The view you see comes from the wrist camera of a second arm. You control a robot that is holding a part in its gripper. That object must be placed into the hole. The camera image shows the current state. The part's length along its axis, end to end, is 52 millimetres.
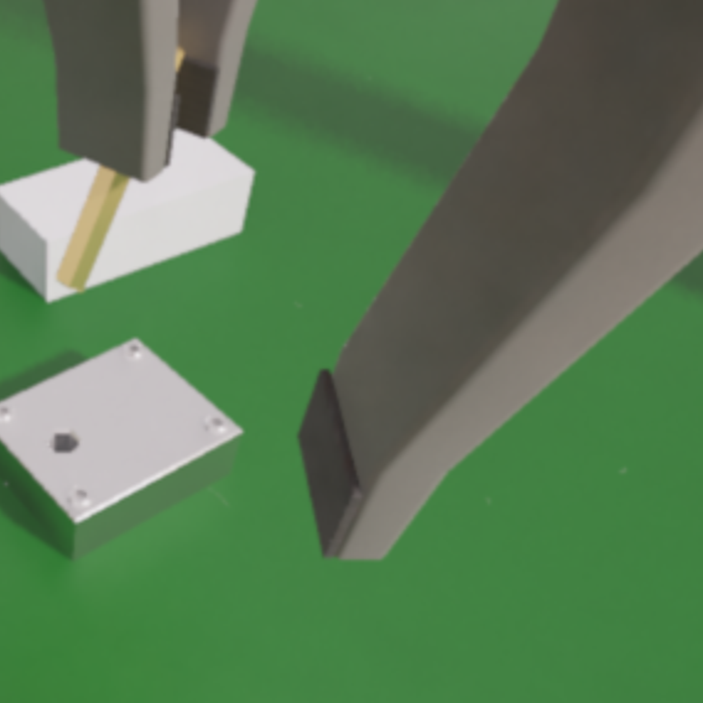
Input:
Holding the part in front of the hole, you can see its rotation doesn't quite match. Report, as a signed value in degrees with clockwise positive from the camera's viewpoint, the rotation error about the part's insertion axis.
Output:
-16 degrees
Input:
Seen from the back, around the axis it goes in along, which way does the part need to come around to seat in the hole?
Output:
Clockwise
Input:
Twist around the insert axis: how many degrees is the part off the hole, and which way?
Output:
16°, counterclockwise
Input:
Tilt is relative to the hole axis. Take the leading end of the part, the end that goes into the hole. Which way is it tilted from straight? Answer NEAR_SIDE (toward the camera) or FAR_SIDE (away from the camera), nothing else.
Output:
NEAR_SIDE
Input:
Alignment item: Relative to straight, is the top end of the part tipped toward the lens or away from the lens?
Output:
The top end is tipped 16° away from the lens.
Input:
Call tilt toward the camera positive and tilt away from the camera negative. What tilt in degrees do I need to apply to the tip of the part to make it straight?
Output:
-16°
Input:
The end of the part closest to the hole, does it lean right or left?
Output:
It leans left.
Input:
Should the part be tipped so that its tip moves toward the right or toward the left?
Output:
Its tip should move toward the right.
